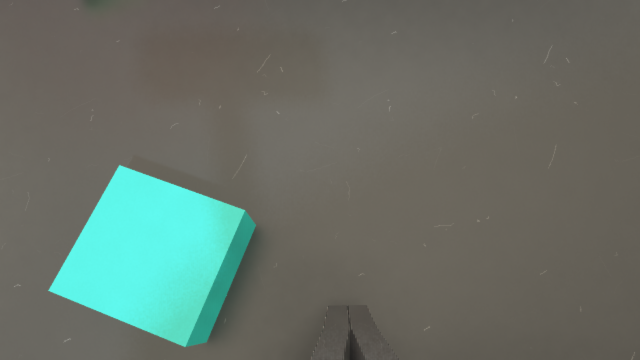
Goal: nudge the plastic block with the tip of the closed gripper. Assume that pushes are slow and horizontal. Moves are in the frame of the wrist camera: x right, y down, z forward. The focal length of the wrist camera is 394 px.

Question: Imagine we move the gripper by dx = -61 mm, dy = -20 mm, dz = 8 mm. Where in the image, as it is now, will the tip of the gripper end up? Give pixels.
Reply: [210, 272]

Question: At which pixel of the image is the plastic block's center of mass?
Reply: [163, 254]

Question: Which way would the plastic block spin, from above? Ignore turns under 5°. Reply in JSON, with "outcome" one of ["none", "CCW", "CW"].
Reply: {"outcome": "none"}

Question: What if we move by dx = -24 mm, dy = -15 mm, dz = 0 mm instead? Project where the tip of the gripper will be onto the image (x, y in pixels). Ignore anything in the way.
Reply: [291, 290]
